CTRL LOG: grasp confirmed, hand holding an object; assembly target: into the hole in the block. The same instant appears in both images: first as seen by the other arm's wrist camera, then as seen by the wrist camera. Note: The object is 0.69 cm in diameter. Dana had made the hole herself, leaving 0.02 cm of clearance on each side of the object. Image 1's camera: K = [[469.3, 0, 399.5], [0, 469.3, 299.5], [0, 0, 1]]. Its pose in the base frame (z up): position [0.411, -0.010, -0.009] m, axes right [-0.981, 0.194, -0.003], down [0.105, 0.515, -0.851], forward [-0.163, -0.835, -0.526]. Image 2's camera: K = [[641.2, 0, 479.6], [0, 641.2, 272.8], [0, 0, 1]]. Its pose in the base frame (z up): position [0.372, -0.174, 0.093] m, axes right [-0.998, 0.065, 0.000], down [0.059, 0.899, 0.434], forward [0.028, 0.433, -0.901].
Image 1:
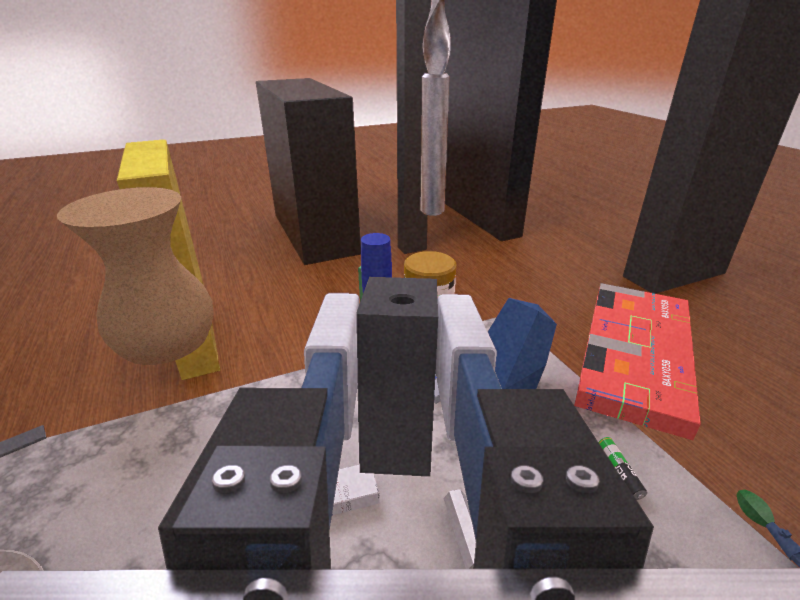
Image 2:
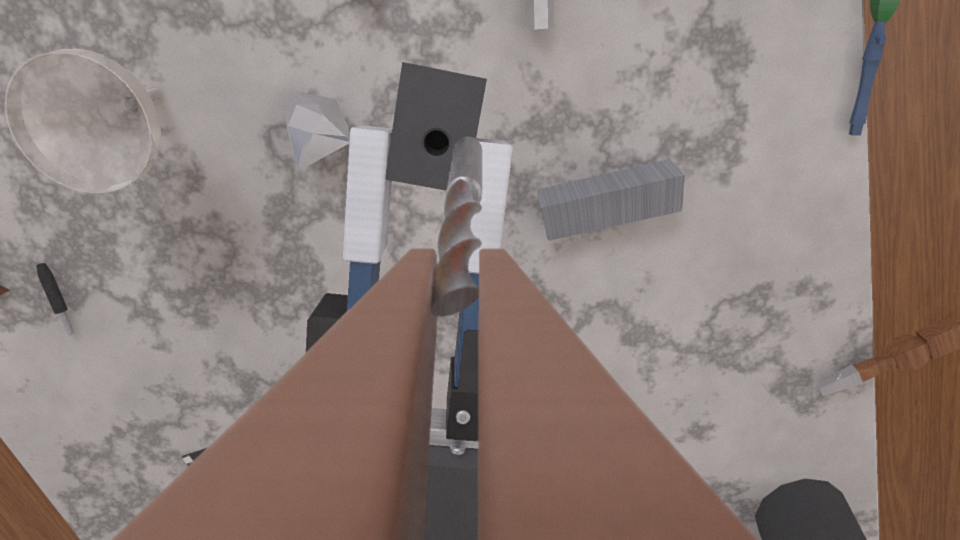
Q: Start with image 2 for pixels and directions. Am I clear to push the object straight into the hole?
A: Not yet. Swing the object's tail end 2° right and 8° up in the image, pivoting on its leading end. Move the object 8 mm left and 1 mm down in the image. Then push it straight in.
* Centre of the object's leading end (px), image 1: (432, 212)
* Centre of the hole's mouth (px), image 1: (402, 299)
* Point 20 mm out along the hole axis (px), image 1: (403, 235)
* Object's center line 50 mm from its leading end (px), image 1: (437, 8)
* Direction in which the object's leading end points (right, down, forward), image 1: [0.01, 0.86, 0.51]
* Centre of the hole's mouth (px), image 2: (436, 143)
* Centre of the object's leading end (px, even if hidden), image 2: (468, 150)
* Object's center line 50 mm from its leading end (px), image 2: (461, 220)
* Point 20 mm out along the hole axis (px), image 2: (434, 150)
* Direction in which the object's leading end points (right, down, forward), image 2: [0.00, -0.41, 0.91]
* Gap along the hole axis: 26 mm
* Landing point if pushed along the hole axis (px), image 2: (466, 140)
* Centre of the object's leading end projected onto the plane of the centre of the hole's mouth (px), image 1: (429, 297)

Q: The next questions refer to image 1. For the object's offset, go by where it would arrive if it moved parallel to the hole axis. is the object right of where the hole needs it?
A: yes

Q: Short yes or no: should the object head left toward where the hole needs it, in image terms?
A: Yes
